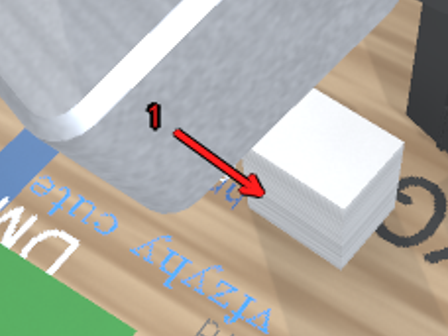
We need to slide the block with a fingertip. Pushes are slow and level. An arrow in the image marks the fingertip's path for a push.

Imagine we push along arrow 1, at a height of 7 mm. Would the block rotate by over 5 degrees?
Yes.
